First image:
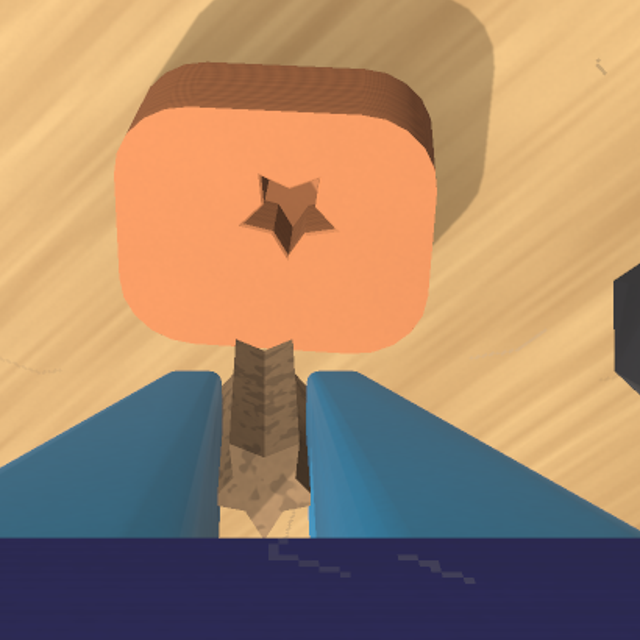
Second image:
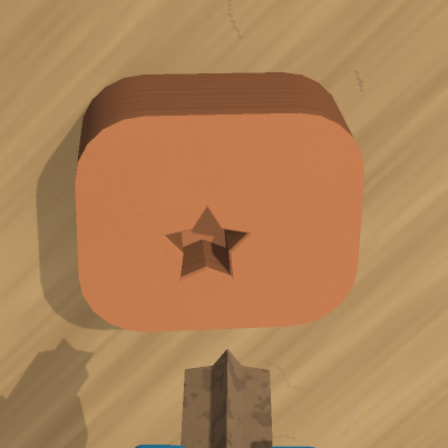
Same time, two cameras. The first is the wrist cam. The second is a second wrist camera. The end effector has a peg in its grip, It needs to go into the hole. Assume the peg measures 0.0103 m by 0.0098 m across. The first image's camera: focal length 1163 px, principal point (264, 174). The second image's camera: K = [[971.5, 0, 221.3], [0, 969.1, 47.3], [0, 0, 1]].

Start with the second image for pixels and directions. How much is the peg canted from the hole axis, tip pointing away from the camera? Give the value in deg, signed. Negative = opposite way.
-11
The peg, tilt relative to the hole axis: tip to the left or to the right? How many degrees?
7 deg right
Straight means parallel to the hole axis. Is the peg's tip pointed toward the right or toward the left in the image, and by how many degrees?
Toward the right, 7°
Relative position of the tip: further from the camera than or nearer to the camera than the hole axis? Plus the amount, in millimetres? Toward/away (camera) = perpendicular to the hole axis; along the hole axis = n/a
2 mm nearer
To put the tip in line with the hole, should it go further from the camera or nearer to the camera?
Further
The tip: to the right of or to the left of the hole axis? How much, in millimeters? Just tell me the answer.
0 mm
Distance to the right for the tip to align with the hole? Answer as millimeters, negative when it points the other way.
0
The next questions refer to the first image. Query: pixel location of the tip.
(264, 375)
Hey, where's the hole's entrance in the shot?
(289, 213)
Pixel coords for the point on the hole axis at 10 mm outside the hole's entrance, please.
(283, 249)
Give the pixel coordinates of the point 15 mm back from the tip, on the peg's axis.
(264, 436)
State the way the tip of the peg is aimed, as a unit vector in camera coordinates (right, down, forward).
[0.00, -0.24, 0.97]
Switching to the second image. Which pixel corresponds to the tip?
(227, 378)
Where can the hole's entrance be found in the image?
(206, 247)
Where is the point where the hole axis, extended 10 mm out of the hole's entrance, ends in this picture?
(211, 282)
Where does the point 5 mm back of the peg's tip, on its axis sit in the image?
(226, 413)
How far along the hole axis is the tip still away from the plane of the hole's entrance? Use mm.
35 mm
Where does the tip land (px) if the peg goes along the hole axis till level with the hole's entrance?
(206, 233)
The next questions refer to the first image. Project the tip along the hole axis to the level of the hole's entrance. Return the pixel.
(288, 228)
